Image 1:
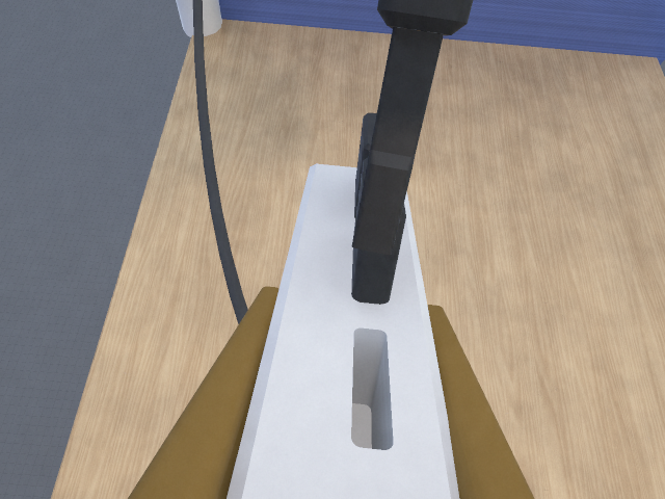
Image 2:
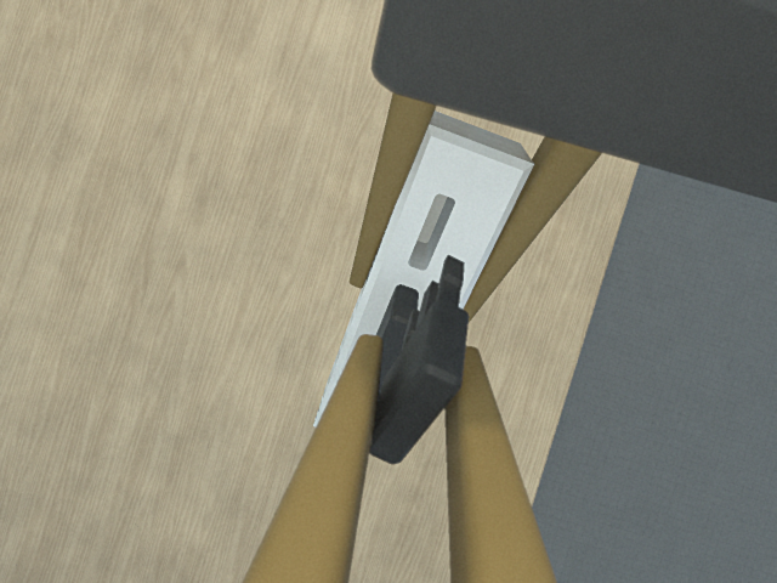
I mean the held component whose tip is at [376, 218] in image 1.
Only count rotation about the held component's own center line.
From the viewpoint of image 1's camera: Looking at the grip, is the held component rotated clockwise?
yes
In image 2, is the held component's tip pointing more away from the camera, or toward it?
away
